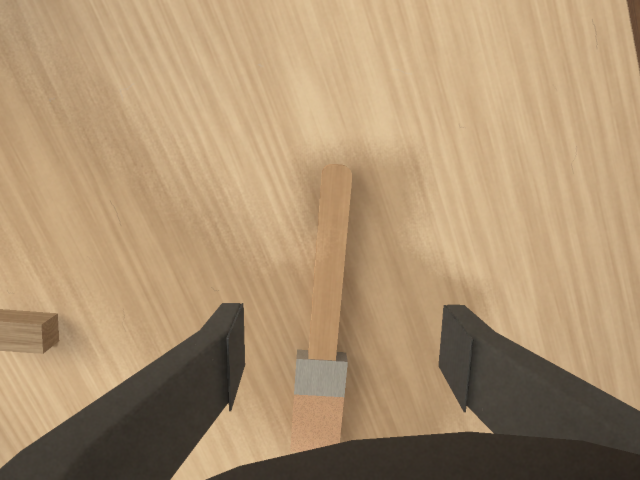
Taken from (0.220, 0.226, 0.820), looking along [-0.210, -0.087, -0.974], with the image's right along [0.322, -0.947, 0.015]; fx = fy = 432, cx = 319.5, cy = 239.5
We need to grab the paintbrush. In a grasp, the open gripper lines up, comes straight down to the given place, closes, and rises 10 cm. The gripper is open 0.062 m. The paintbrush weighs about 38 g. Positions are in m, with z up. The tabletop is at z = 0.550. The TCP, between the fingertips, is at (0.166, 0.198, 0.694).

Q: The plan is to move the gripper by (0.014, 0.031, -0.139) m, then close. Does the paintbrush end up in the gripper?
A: No

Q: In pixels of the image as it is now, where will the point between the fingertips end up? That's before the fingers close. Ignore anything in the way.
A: (287, 201)

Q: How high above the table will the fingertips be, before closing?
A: 0.005 m

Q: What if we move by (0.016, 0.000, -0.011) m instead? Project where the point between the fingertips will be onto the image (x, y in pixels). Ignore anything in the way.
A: (357, 276)

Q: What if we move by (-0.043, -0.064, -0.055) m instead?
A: (432, 404)

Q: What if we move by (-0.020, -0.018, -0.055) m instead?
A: (358, 331)

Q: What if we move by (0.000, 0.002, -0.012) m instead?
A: (336, 318)

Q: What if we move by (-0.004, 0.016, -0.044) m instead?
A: (295, 285)

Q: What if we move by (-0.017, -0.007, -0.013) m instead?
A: (344, 366)

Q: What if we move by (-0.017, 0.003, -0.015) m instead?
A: (315, 356)

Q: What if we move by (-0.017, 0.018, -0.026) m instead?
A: (278, 330)
